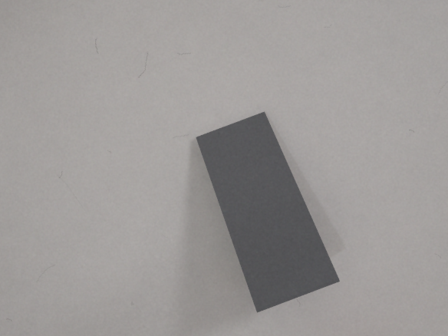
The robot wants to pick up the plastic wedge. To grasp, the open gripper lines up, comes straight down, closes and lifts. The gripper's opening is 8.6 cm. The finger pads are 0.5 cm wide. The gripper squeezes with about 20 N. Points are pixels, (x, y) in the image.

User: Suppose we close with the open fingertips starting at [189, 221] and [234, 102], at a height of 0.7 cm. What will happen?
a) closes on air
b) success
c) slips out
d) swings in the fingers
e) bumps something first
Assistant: c
